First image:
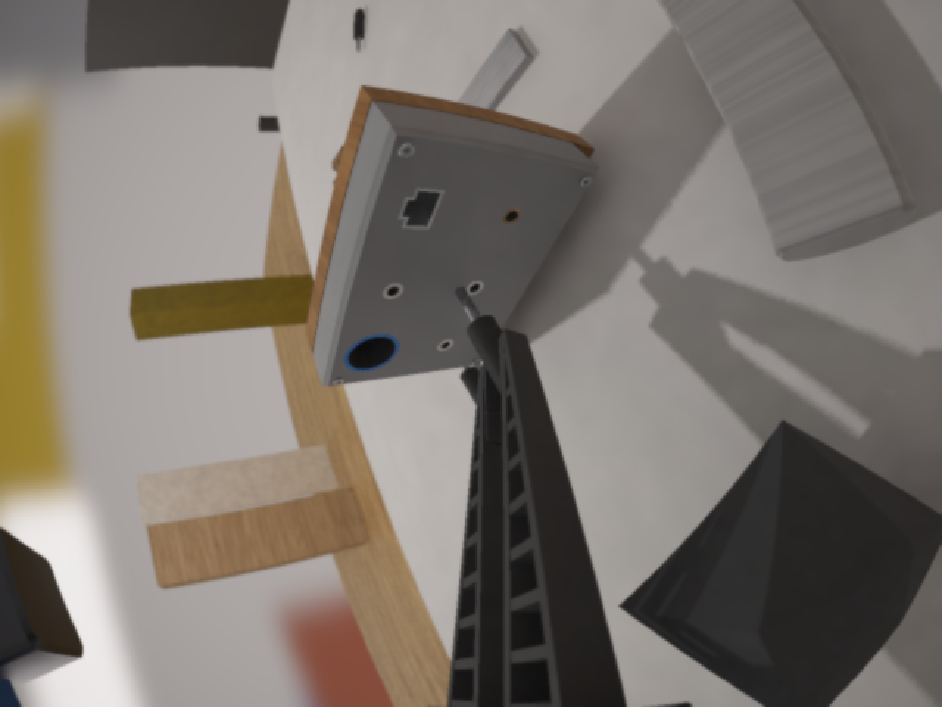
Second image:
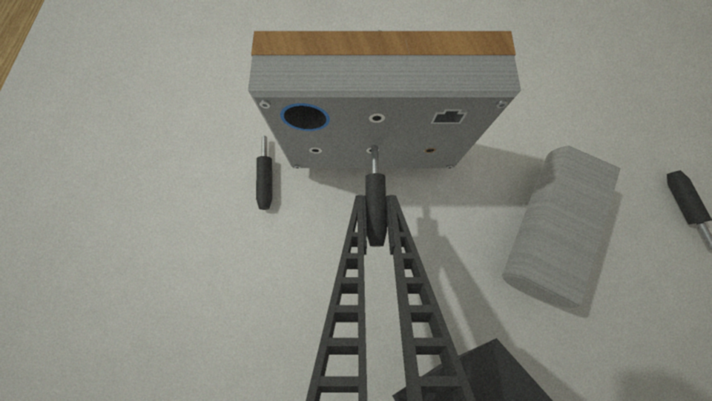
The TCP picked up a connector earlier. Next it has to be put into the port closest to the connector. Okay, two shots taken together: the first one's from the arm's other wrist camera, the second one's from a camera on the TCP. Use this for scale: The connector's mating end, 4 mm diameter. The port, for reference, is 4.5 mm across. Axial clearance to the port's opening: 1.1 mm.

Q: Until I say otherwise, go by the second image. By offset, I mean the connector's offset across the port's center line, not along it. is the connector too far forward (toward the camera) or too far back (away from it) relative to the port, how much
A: too far forward, 7 mm
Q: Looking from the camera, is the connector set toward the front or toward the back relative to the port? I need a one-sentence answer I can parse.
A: It is set toward the front.
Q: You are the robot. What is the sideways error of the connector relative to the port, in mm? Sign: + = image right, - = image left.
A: +1 mm
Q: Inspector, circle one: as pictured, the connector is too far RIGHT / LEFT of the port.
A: Right
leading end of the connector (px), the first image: (459, 289)
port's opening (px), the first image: (474, 288)
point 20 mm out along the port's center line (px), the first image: (498, 327)
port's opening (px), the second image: (372, 150)
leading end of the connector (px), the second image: (374, 146)
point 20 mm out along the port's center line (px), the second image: (373, 183)
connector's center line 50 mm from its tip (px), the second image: (376, 236)
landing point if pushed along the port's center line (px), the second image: (374, 144)
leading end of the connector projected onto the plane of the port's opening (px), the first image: (458, 287)
